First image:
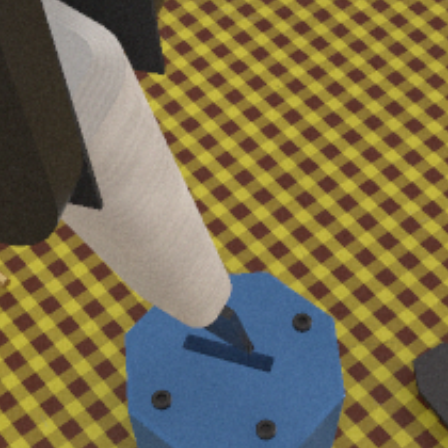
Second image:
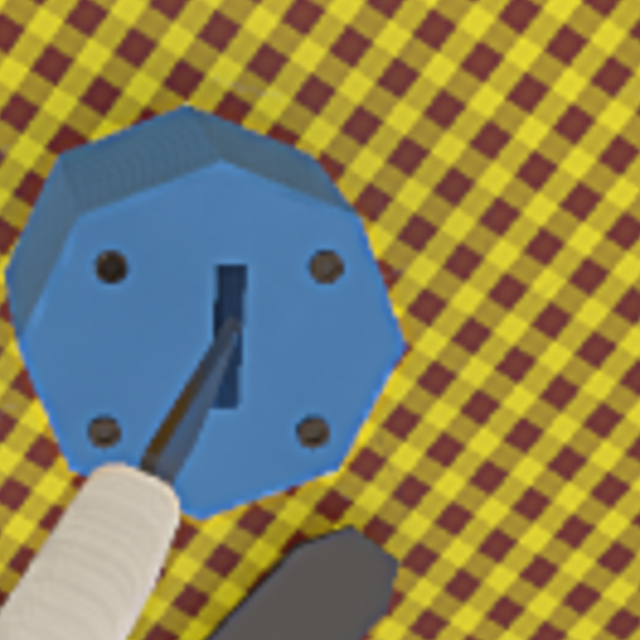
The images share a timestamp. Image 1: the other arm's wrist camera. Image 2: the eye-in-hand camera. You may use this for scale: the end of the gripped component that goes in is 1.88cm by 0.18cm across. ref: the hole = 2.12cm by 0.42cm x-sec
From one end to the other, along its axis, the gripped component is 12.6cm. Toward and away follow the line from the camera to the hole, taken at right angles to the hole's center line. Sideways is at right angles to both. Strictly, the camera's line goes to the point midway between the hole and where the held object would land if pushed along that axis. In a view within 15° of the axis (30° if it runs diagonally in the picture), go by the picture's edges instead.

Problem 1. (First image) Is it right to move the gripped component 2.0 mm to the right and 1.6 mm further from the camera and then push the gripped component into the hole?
No. Swing the gripped component's tail end 6° to the right and 22° further from the camera, pivoting on its leading end. Turn it 15° anticlockwise, as seen from its tail end. Then make that move, and slide it straight in.

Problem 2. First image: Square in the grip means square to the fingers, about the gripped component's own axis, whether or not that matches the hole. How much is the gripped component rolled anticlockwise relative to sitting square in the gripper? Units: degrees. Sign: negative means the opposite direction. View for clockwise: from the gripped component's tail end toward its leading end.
-15

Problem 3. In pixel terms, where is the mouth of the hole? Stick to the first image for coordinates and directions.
(228,352)

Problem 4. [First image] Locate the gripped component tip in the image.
(218,334)

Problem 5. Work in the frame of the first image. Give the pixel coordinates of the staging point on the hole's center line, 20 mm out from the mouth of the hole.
(227,304)

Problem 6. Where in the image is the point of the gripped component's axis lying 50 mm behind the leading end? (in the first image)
(181,283)

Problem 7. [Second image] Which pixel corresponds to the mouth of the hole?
(227,337)

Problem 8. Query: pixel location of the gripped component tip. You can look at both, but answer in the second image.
(225,358)

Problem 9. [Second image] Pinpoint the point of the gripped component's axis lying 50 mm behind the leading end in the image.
(122,531)

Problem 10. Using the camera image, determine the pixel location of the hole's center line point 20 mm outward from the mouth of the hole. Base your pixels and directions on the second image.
(255,396)

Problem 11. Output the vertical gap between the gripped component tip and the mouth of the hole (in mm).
10.6 mm

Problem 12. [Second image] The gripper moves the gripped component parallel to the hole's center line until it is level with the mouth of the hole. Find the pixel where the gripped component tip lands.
(211,328)

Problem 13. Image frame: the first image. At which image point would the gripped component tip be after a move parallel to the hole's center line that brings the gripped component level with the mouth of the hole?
(219,359)

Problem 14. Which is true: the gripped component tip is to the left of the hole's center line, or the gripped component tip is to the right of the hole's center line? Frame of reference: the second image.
Left
